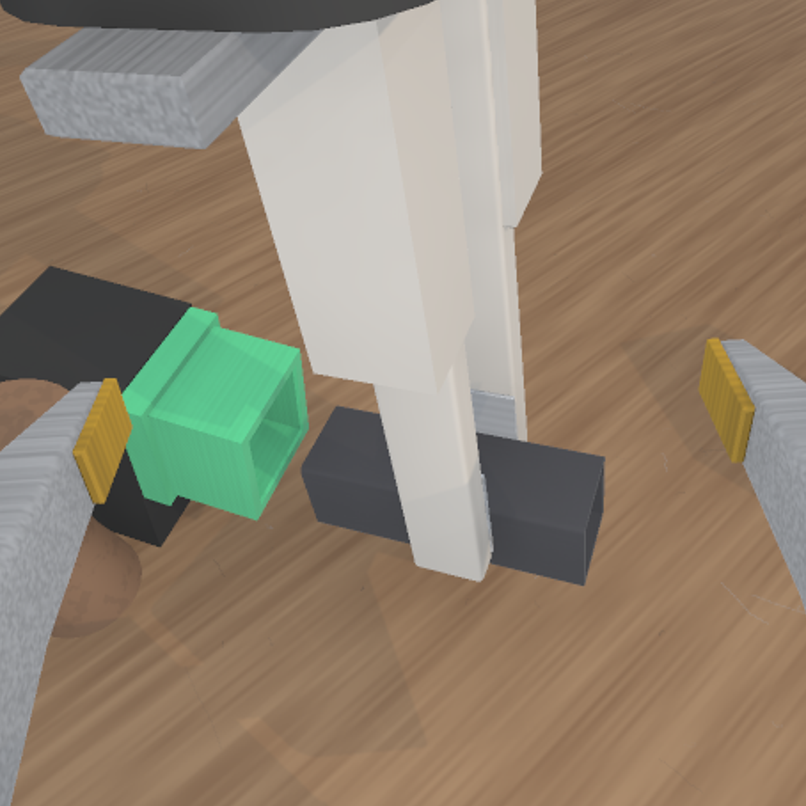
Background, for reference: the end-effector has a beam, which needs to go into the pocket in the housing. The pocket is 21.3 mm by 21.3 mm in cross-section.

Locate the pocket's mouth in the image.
(278, 435)
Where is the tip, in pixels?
(328, 463)
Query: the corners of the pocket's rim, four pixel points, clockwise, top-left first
(295, 369), (302, 429), (262, 500), (250, 441)
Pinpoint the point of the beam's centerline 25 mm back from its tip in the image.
(429, 485)
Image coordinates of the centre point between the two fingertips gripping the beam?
(474, 503)
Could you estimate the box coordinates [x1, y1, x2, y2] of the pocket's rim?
[250, 369, 302, 500]
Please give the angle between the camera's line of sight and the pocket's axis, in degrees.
70
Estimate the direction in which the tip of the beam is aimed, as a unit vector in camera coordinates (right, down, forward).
[-0.93, -0.15, 0.33]
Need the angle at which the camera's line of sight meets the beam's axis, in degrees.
66
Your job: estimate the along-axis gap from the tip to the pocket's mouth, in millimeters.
9.7
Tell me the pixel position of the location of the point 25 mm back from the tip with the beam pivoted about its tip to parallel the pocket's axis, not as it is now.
(431, 494)
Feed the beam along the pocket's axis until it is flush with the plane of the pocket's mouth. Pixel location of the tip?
(289, 452)
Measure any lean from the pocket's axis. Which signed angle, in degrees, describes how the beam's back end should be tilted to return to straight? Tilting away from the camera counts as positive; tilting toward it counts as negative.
+8°
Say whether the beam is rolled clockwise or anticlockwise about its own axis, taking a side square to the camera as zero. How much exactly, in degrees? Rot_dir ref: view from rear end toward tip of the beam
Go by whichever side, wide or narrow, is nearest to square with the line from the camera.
35° clockwise
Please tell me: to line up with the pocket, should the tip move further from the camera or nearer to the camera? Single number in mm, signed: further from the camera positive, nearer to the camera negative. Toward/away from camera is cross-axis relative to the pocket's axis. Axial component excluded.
-10.6
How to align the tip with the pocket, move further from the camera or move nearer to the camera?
Nearer
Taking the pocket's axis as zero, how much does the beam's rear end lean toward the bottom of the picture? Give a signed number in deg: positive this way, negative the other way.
-4
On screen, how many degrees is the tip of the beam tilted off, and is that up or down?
4°, down
